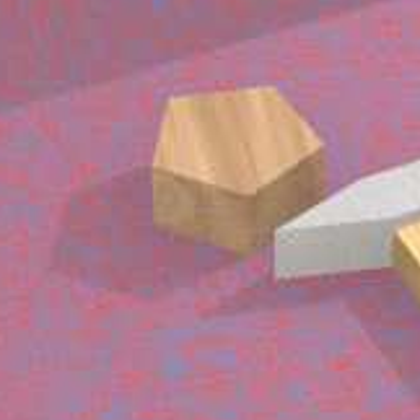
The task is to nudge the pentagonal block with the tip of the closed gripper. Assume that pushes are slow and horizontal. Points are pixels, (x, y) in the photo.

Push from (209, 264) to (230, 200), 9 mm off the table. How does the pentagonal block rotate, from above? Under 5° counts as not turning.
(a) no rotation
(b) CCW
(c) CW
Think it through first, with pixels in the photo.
In the photo, it goes mostly up.
The center of mass is at (234, 167). Projected to the push's height, it's at (234, 180).
The push's line passes through the center of mass.
Pushing up, through the center of mass, slides it with almost no turn.
Answer: a
